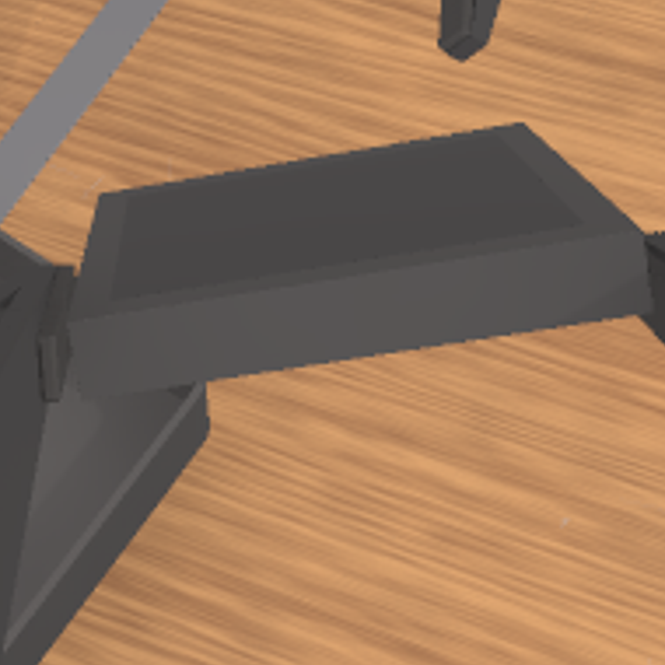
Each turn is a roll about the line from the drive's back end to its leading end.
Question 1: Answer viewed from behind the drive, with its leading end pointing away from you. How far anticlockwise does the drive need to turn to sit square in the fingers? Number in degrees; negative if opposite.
-6.5
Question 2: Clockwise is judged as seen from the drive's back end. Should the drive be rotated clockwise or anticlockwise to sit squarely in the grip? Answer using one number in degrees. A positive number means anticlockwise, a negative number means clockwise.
-6.5
